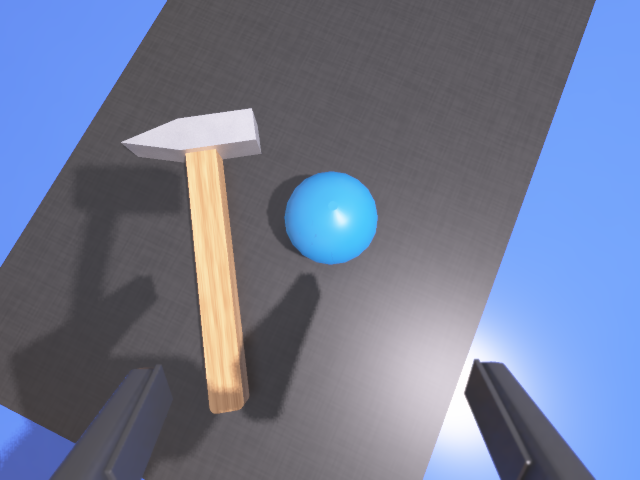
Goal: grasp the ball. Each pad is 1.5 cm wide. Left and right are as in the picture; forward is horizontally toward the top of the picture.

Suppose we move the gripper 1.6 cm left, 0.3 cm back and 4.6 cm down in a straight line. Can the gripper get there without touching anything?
Yes.
